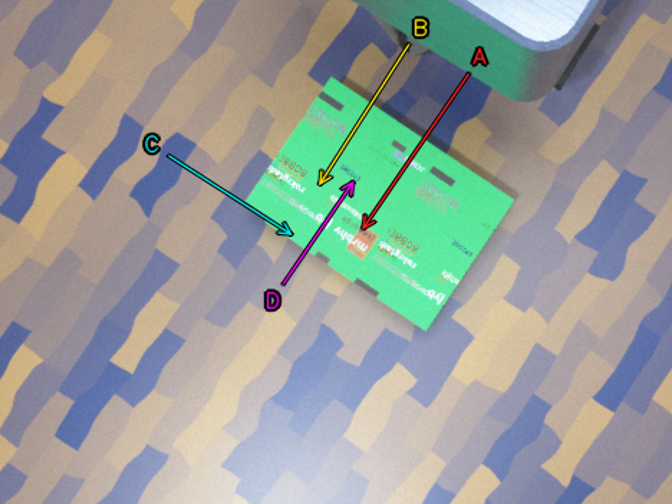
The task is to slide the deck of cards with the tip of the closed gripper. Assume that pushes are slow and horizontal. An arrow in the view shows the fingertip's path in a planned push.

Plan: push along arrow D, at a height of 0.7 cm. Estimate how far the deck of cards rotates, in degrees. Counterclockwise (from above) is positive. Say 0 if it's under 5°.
-17
